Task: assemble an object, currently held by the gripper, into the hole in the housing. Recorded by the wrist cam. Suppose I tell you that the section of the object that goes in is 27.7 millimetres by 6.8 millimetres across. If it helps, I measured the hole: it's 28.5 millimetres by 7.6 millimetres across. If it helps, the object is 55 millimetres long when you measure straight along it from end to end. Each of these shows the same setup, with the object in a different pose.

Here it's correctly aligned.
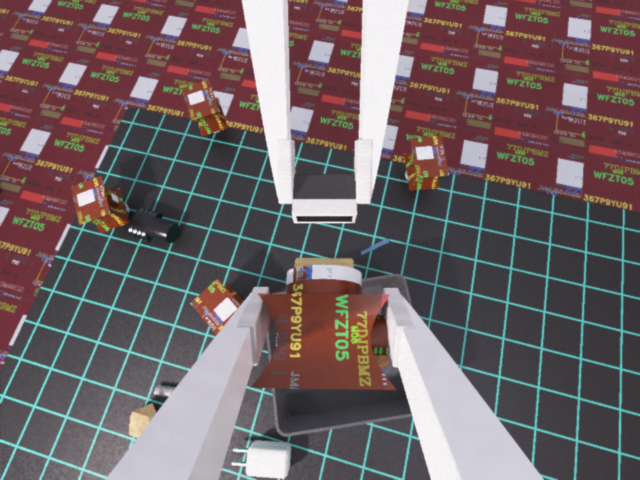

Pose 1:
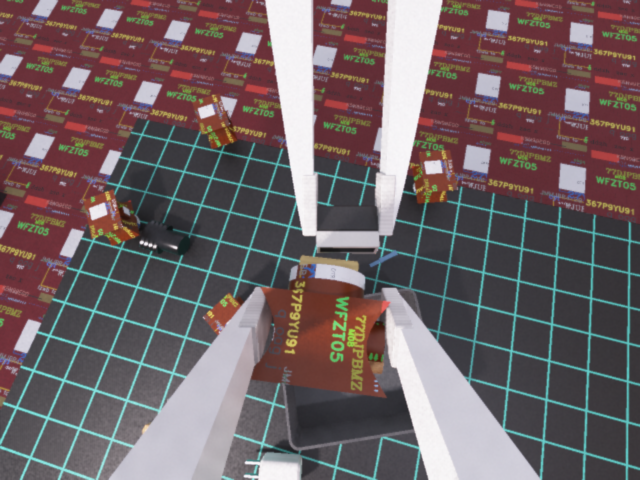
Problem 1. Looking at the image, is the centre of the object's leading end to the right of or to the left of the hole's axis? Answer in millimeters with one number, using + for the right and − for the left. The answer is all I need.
-9
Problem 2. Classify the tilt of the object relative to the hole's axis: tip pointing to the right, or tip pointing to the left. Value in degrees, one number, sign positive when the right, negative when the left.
6
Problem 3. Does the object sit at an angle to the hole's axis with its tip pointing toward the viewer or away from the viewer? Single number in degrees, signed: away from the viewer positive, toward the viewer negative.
0
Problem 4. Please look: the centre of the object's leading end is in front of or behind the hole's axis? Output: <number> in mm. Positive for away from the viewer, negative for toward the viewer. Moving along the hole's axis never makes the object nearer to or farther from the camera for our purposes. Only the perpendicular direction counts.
-10
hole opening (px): x=347, y=250
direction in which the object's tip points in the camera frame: [0.12, -0.93, 0.35]

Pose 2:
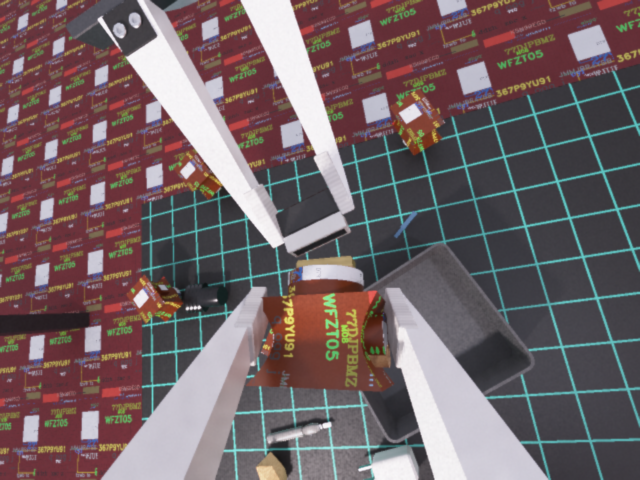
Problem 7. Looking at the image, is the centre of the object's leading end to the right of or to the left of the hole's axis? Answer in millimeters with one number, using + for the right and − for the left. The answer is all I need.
-1
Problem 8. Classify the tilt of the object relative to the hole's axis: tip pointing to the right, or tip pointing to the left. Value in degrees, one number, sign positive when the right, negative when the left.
20
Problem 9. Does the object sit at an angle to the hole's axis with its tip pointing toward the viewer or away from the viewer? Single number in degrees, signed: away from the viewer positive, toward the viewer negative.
0
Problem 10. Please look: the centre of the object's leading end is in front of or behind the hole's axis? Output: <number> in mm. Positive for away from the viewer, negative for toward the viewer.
-2
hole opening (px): x=320, y=242
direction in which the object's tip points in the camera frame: [0.01, -0.94, 0.35]

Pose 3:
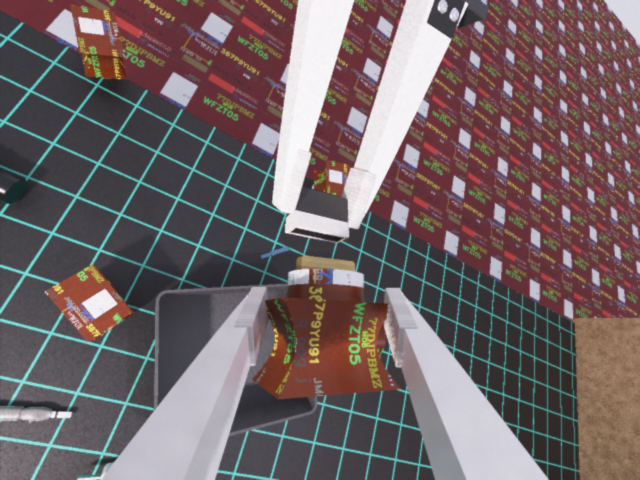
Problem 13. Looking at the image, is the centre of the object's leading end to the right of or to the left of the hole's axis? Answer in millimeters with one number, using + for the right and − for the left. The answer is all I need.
4
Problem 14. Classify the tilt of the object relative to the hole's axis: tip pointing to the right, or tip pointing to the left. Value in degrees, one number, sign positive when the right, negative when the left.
1
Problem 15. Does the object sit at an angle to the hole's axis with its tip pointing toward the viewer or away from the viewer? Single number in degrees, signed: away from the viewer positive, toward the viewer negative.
-6
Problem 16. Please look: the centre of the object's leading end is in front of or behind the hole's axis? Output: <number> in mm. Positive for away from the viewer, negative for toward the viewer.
-9
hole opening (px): x=317, y=235
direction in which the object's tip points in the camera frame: [0.03, -0.97, 0.24]

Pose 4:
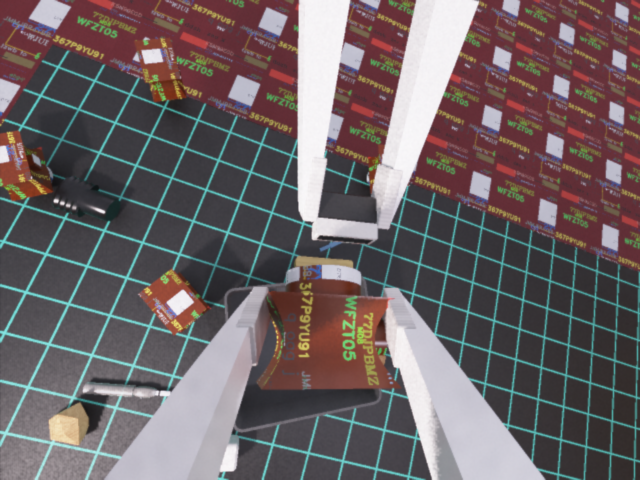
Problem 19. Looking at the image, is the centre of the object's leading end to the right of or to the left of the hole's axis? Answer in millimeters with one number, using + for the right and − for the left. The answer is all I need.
-10
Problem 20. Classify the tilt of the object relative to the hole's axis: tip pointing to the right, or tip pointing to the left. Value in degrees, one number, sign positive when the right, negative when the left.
-1
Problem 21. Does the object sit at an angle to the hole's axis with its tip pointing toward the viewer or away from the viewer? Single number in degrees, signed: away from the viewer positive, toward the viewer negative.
4
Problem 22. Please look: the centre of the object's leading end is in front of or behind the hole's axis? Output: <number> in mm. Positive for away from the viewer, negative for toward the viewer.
-7
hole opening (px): x=344, y=239
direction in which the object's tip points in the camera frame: [0.01, -0.94, 0.35]
